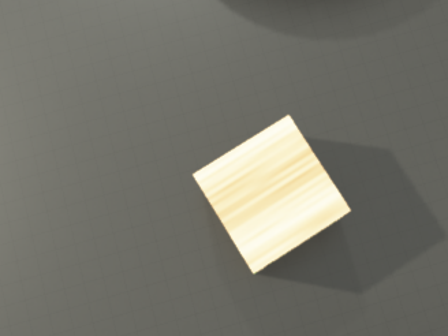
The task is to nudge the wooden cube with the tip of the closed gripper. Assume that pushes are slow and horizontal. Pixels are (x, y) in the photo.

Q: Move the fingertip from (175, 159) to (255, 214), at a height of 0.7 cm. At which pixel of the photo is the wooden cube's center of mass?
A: (270, 197)

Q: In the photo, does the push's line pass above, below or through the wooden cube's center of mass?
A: Below it

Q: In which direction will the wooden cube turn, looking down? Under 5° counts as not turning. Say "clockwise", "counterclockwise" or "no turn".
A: counterclockwise
